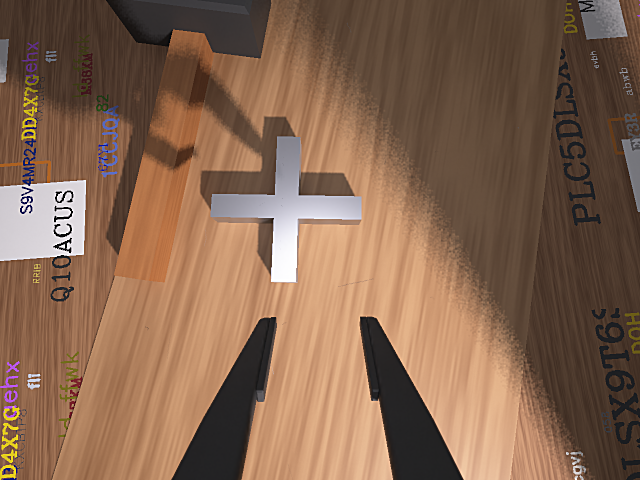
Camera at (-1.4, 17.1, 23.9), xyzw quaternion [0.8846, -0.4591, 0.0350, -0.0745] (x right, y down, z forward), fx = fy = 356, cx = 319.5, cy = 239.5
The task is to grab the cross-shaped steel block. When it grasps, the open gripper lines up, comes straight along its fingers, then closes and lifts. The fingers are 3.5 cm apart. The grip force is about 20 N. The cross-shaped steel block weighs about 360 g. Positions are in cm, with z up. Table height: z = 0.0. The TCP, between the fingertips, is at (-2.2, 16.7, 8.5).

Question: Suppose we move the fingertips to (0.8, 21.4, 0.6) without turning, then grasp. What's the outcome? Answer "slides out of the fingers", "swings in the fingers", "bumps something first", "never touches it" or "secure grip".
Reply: secure grip

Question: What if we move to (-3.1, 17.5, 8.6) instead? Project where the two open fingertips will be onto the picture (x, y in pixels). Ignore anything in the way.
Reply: (248, 328) and (331, 328)

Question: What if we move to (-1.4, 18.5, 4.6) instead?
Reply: (268, 285) and (333, 285)
